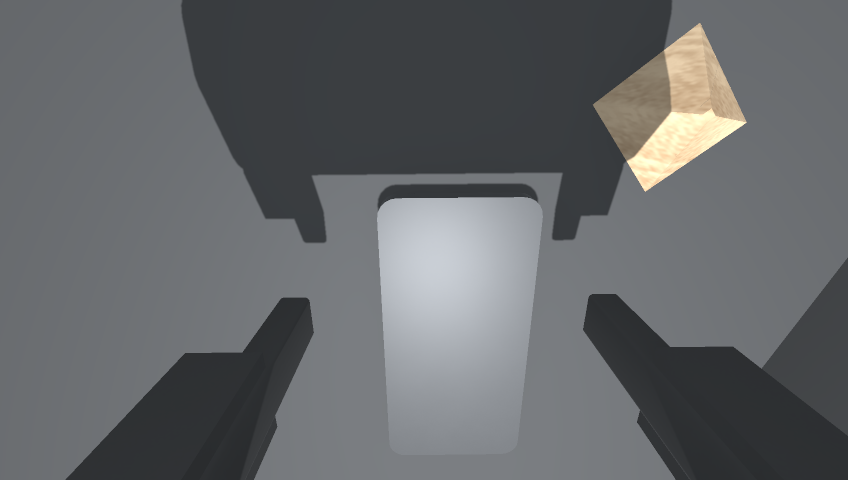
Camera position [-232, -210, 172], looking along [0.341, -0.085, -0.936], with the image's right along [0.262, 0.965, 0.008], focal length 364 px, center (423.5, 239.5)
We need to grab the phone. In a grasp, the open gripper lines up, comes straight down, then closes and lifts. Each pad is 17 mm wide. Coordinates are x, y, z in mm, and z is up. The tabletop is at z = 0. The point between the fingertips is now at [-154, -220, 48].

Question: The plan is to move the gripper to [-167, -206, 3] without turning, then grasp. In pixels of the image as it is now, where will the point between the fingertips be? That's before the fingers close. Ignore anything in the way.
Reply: [461, 236]

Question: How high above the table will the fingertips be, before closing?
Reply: 3 mm

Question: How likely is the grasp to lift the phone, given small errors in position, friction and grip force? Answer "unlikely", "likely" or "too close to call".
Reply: likely

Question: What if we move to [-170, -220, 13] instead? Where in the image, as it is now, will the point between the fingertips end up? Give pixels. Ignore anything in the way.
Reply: [435, 245]

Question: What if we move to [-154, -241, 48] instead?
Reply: [396, 325]

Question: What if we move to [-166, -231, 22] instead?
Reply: [413, 266]

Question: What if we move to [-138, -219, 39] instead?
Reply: [456, 333]

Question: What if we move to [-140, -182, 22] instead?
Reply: [530, 290]

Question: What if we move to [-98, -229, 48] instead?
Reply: [458, 422]

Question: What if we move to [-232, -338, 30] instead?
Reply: [107, 192]

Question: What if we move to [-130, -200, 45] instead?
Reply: [507, 347]
